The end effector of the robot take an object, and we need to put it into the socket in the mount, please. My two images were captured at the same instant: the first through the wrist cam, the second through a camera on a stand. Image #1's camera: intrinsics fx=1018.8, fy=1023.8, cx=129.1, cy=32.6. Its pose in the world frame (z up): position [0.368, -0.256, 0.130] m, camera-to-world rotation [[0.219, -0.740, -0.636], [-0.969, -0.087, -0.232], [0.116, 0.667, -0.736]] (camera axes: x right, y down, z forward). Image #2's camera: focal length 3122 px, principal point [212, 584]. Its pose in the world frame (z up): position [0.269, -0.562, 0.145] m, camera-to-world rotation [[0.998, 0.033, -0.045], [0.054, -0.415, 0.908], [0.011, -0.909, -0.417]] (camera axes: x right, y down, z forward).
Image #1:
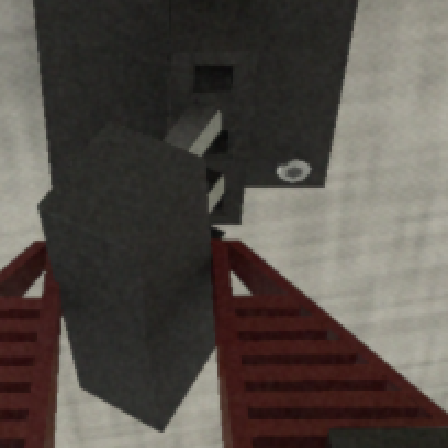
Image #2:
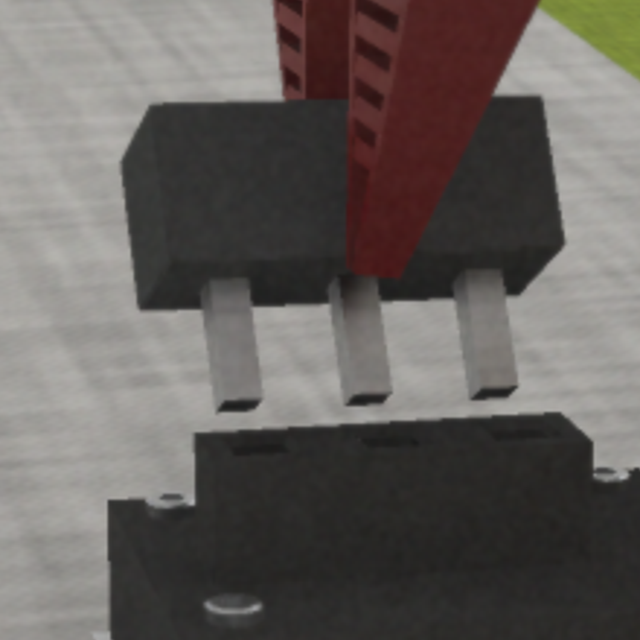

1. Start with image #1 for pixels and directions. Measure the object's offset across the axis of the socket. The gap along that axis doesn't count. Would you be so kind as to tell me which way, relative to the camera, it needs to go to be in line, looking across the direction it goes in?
Toward the camera

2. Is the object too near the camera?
No

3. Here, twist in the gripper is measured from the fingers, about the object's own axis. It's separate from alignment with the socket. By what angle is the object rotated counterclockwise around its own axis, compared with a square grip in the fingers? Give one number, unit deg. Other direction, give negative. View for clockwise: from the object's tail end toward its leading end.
6

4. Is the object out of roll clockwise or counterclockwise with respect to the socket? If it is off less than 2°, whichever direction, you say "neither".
Counterclockwise

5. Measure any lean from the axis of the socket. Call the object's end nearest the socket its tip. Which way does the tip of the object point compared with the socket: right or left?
Right

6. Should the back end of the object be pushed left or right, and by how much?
Right, 32°
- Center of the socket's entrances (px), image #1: [209, 146]
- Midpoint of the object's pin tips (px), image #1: [211, 178]
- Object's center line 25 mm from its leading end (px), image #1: [109, 320]
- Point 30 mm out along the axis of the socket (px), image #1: [225, 347]
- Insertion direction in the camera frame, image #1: [0.00, -0.67, 0.74]
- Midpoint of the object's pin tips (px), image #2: [368, 399]
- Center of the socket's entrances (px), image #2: [392, 437]
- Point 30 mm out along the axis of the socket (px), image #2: [395, 104]
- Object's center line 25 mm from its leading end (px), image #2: [331, 139]
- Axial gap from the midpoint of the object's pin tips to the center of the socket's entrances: 3.7 mm
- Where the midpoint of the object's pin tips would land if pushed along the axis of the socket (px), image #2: [367, 438]
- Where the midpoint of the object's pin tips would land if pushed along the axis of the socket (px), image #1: [210, 157]

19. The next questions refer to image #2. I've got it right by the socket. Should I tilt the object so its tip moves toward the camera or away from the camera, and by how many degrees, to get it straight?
Tip away from the camera, 31°

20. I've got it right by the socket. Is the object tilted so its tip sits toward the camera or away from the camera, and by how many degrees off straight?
Tip toward the camera, 31°
